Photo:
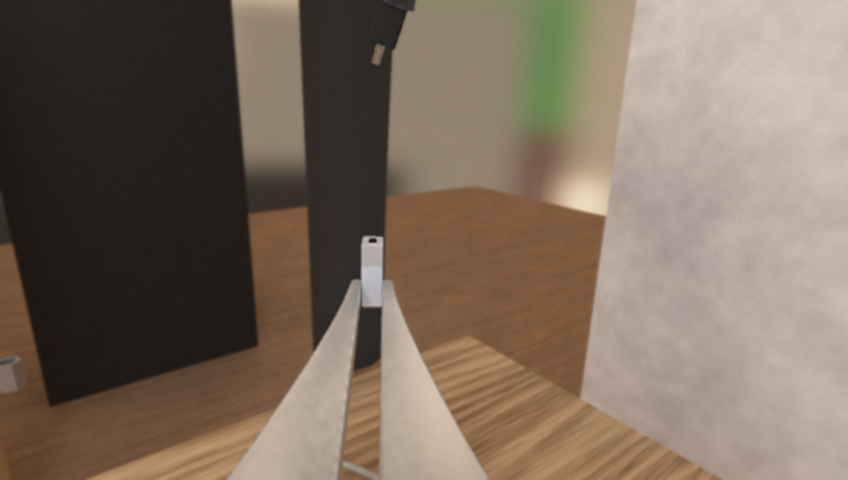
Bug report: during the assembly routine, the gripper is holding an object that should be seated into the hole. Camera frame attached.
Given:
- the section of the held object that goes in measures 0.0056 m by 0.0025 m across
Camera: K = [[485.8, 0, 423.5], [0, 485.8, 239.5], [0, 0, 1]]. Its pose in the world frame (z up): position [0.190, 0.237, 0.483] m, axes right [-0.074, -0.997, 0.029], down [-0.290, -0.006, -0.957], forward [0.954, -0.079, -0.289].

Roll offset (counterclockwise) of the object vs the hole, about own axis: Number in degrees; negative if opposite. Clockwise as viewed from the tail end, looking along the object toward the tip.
1.1
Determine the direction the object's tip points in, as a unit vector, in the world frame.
[0.30, 0.31, -0.91]
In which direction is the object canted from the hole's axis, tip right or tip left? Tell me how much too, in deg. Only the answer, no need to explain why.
Left, 16.8°
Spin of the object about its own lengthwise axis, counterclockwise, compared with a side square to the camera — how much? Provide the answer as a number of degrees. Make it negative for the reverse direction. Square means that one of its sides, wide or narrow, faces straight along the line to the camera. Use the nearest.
1.7
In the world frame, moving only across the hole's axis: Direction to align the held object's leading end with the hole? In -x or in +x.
+x
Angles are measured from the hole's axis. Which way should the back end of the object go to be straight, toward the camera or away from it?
Away from the camera, by 18.3°.
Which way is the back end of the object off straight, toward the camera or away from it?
Toward the camera, by 18.3°.
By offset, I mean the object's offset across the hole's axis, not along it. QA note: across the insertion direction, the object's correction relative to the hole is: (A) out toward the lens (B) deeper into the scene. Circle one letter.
B
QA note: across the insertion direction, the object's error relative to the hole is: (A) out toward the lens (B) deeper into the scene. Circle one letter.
A
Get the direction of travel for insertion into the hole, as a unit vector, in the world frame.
[0.00, 0.01, -1.00]
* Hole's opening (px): [372, 240]
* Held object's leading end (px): [375, 61]
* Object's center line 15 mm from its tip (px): [390, 12]
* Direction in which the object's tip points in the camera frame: [-0.35, 0.78, 0.52]
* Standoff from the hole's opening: 60 mm
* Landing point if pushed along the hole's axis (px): [373, 245]
